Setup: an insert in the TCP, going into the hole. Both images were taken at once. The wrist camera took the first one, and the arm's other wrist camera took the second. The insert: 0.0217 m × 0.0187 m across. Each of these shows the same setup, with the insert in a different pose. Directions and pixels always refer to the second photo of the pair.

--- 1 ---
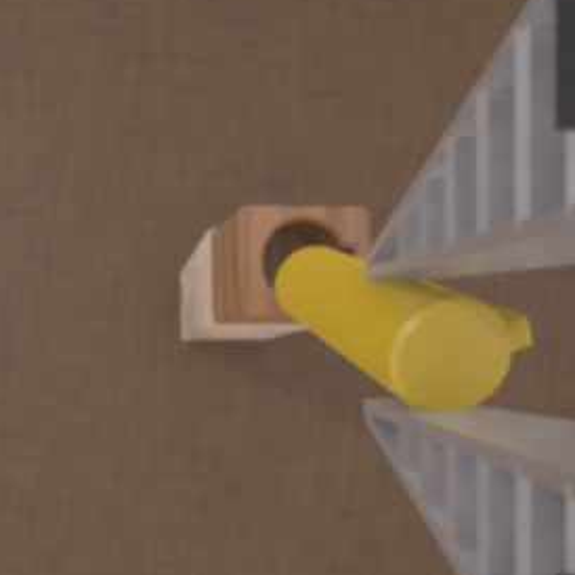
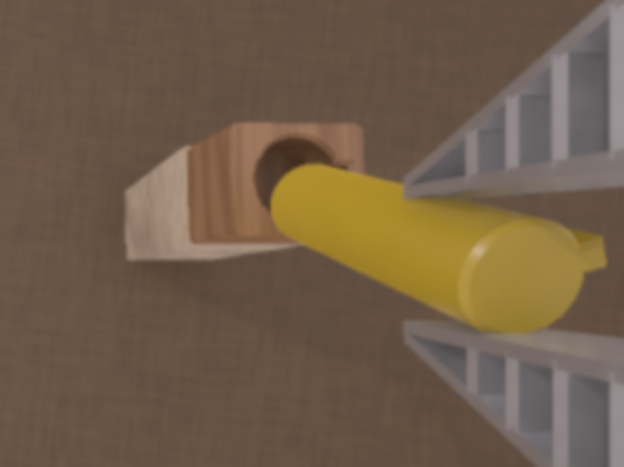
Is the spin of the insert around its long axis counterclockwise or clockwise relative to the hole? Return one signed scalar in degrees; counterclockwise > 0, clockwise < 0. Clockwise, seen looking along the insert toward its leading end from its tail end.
+21

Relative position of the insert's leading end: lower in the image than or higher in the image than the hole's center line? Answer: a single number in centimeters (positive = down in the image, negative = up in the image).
+0.6

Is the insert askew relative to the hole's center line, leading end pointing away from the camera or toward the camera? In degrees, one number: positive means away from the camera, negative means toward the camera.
+8

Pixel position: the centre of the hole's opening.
(298, 179)

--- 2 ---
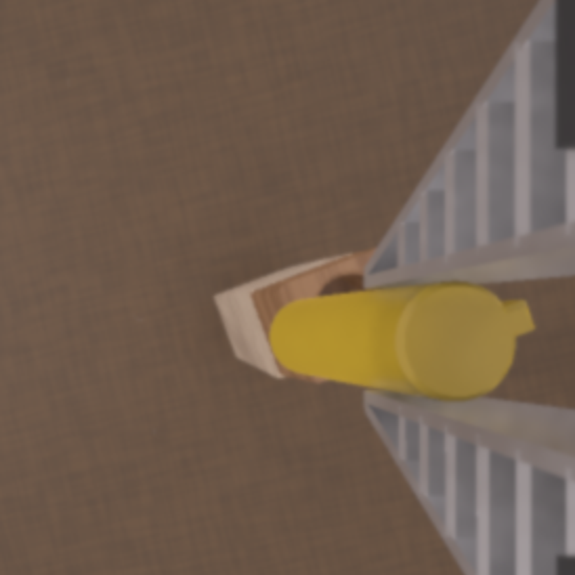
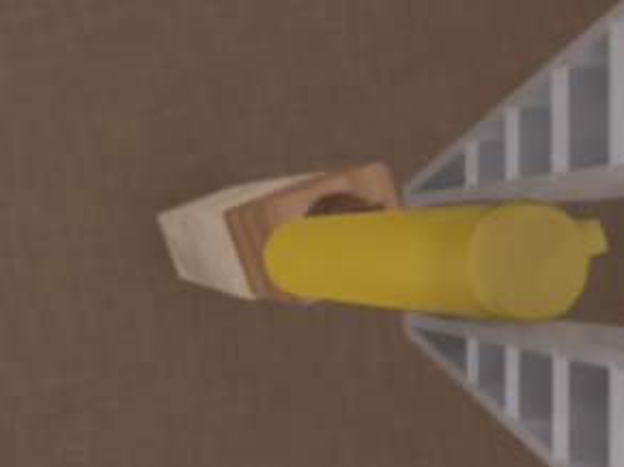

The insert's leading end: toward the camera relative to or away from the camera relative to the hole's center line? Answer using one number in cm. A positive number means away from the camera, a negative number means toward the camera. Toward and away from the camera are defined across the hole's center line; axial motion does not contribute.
-1.7

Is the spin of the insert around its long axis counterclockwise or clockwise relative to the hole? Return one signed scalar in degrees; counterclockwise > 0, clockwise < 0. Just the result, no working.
-1

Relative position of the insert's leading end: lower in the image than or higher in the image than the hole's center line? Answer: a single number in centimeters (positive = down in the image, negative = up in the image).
+0.6

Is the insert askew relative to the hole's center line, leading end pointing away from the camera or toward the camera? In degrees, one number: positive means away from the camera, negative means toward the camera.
0

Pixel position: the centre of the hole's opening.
(342, 233)

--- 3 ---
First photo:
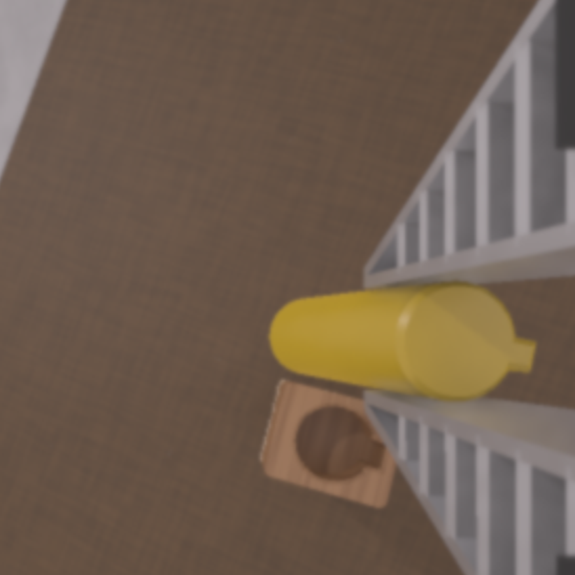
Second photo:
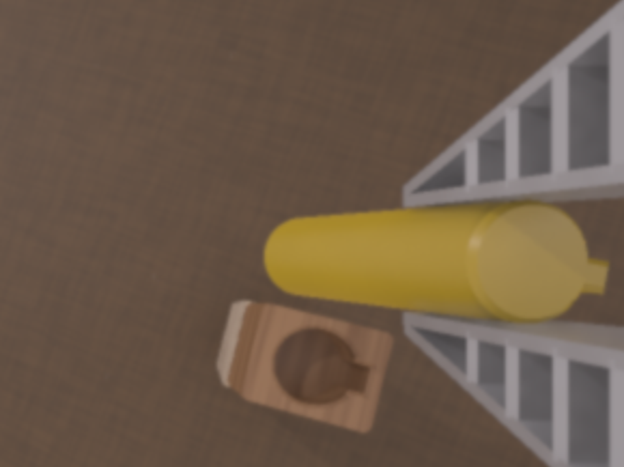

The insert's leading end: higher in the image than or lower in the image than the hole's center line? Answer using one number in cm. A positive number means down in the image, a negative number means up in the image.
-2.9

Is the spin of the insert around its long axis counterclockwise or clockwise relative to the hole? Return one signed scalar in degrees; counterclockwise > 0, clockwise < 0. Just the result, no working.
+3

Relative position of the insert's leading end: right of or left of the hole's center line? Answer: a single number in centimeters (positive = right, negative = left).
-1.0

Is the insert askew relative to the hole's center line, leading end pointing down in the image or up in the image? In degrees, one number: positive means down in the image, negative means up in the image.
-4

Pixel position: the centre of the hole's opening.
(315, 366)
